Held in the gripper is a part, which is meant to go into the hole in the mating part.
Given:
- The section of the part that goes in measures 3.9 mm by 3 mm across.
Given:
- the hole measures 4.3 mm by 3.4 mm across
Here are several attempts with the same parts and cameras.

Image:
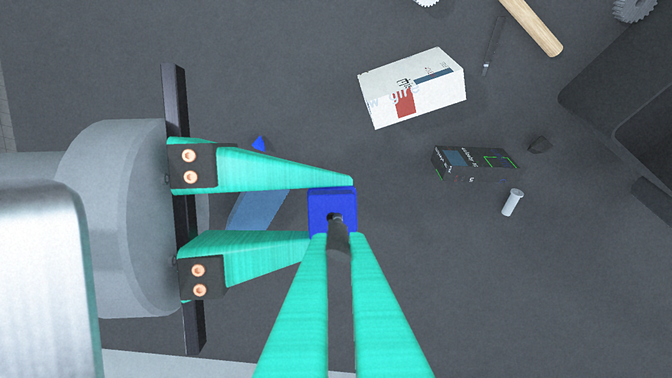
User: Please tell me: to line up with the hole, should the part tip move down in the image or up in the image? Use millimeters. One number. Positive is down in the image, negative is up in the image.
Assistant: 0.4

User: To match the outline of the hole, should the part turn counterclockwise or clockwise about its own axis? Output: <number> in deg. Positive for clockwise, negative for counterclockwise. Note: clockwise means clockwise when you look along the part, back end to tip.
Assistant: -22.7

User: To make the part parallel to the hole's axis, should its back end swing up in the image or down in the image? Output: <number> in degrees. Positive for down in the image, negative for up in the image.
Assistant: 0.0

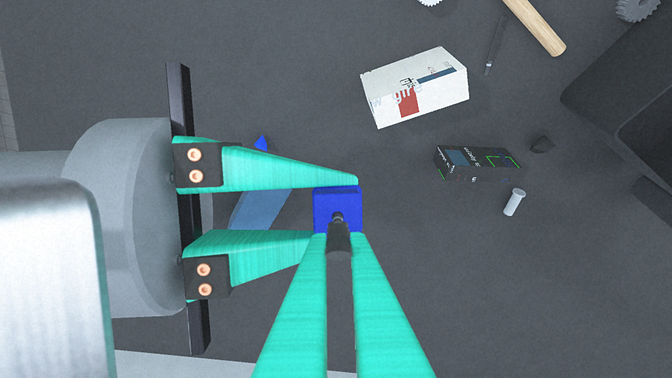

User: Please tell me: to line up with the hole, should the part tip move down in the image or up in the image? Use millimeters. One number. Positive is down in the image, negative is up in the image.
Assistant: 0.0

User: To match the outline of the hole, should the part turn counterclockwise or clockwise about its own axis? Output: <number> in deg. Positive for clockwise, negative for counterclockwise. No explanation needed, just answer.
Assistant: 0.0

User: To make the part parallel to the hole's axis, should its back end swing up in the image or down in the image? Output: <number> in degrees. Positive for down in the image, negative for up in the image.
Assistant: 0.0

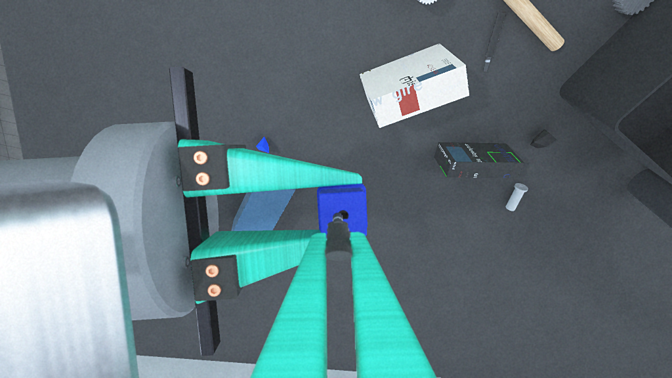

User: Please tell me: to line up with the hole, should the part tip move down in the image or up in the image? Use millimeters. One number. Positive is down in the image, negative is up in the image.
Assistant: -0.2

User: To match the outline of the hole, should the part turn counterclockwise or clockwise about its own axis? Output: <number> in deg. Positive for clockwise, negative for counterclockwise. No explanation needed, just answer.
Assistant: -2.0

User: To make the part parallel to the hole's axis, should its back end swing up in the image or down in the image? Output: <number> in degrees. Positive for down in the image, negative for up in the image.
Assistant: 0.0

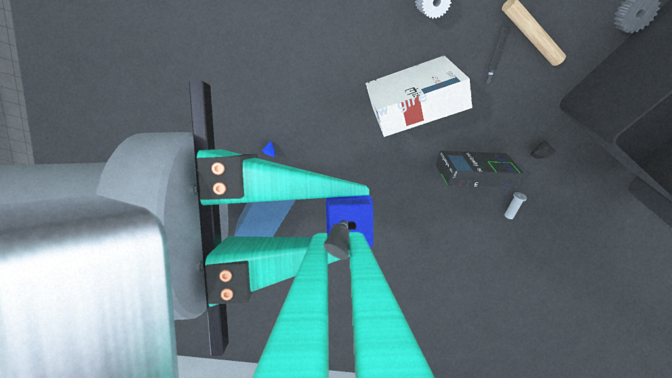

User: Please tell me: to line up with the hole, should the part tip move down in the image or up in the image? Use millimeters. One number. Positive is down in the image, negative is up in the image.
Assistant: 2.7

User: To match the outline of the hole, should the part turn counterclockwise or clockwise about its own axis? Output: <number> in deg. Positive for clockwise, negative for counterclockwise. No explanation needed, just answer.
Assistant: -30.5

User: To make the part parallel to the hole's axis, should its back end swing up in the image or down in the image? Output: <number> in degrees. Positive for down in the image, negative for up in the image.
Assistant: 4.9

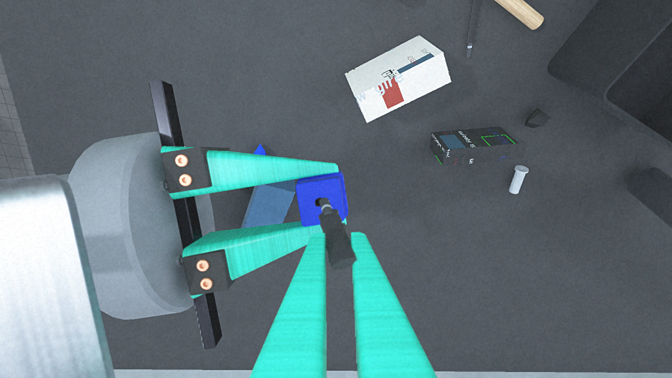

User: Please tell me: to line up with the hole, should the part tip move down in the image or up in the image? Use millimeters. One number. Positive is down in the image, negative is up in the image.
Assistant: 2.0

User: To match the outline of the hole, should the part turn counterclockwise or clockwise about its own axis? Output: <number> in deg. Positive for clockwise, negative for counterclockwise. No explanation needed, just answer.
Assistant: 9.7

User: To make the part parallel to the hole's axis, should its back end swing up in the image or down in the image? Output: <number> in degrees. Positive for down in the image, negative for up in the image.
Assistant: -11.3

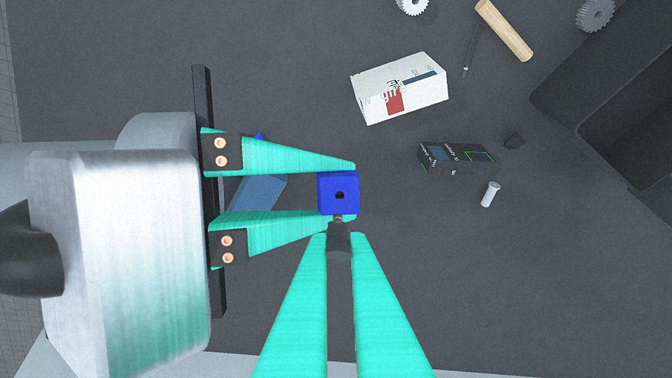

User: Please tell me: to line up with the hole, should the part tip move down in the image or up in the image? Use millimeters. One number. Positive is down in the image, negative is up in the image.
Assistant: -4.5

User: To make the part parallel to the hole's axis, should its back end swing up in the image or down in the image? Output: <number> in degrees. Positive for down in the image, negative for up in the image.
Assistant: -0.2

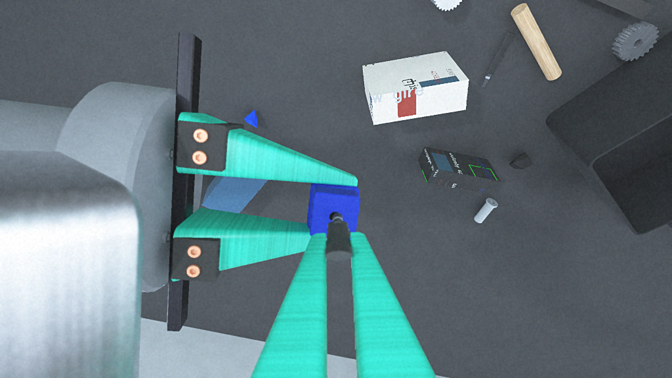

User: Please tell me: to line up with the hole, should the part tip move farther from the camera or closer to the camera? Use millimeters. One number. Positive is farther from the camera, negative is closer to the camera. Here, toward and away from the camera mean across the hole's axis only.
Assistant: 0.3

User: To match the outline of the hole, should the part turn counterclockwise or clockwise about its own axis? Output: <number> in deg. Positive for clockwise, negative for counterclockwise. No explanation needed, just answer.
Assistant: 8.8

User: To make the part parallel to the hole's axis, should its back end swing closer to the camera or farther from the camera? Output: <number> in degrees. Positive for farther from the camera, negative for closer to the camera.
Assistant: 4.4

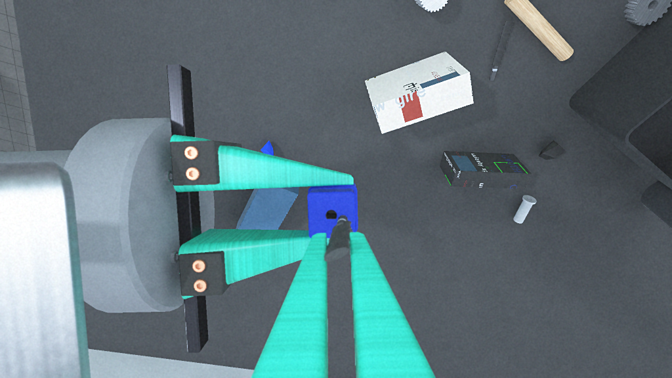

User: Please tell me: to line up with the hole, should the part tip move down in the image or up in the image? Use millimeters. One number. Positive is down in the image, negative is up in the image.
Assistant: -1.5

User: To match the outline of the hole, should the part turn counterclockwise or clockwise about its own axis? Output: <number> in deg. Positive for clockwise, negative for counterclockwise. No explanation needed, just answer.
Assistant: 24.1

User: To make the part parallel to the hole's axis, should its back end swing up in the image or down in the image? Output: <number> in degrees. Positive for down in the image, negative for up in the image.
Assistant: -0.1
